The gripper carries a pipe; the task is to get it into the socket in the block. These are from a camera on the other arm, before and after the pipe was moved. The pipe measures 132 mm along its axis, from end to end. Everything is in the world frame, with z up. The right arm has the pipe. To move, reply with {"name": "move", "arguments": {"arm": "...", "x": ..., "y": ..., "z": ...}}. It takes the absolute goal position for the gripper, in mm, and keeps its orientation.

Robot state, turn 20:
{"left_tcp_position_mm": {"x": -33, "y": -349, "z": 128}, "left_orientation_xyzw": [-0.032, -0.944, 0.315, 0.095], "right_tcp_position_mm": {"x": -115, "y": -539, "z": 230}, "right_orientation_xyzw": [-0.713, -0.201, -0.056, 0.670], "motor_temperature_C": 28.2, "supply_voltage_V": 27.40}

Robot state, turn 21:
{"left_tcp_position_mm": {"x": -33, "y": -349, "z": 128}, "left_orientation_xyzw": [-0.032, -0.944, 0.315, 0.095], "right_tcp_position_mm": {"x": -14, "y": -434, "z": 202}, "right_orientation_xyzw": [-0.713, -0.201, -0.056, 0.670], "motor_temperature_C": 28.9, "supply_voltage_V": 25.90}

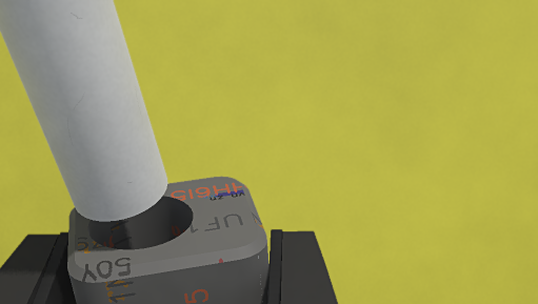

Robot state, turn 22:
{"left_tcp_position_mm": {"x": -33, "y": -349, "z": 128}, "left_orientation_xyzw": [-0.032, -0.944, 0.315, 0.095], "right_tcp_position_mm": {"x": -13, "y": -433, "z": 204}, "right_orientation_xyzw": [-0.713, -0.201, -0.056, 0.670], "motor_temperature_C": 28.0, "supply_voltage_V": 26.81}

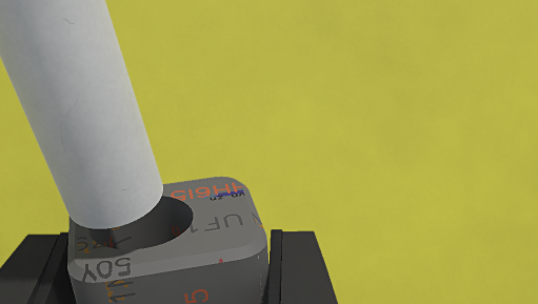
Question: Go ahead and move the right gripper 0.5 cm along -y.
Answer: {"name": "move", "arguments": {"arm": "right", "x": -13, "y": -438, "z": 204}}
